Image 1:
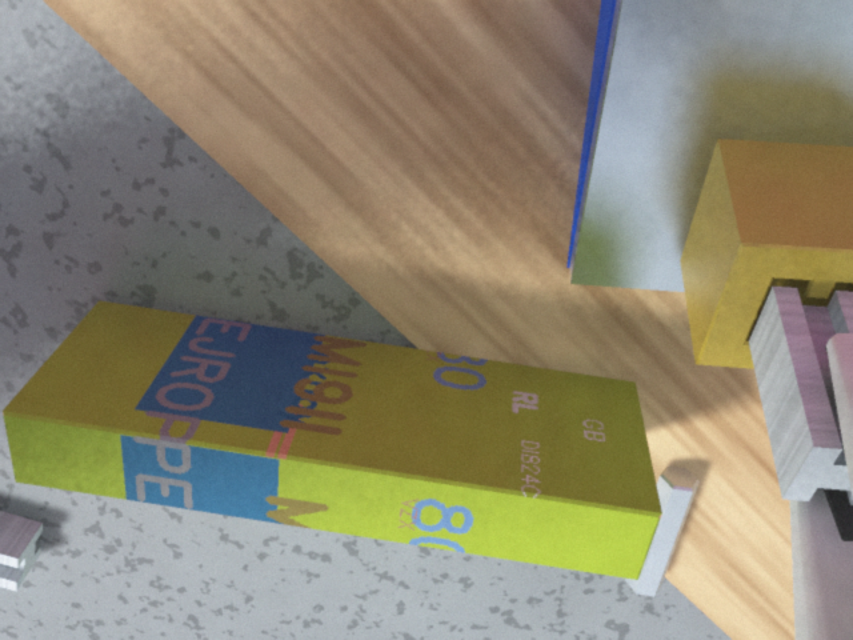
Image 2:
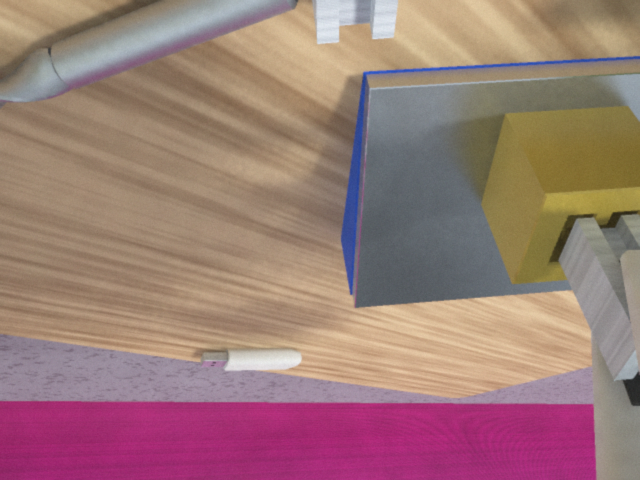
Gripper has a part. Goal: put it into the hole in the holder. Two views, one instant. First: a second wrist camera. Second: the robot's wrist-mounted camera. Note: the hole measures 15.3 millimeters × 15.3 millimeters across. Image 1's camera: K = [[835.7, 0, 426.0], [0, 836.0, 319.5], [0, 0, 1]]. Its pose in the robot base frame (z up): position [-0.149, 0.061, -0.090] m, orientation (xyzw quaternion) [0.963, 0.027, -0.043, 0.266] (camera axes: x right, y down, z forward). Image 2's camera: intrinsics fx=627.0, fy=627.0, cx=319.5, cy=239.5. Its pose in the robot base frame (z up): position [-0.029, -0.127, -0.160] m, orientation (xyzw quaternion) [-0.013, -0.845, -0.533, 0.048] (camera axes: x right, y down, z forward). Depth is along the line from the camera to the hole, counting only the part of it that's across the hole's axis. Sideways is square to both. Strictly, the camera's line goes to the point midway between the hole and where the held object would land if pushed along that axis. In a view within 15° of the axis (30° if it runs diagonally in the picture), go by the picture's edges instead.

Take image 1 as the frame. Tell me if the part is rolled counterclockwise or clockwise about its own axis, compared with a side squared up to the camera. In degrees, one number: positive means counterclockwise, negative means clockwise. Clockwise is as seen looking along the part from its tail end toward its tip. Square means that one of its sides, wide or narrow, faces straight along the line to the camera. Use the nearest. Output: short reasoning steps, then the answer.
Across its tip, its midline runs from (760,315) to (844,321)
Square to the camera, that would run from (759,328) to (846,307)
So it's rolled about 27° clockwise
So: -27

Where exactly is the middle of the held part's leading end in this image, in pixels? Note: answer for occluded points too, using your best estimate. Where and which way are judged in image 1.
(802,318)

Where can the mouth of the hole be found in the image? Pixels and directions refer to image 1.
(807,316)

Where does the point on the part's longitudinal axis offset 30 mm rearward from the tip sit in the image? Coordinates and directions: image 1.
(846,476)

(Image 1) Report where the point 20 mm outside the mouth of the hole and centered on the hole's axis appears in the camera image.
(835,416)

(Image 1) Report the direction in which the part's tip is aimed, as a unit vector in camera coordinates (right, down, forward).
[0.10, -0.73, 0.67]

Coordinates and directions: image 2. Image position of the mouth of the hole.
(592,238)

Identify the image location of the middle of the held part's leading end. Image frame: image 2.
(597,238)

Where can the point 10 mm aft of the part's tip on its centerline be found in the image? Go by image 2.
(616,273)

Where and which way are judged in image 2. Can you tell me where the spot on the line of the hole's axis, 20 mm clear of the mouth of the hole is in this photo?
(632,313)

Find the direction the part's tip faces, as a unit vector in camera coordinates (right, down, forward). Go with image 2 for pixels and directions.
[-0.10, -0.74, 0.67]

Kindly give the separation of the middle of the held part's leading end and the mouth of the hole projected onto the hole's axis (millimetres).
0.2 mm

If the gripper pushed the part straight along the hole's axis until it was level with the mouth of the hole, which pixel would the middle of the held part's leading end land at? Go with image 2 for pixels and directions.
(596,237)

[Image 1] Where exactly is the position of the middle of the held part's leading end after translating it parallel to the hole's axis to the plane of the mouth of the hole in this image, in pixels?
(802,317)
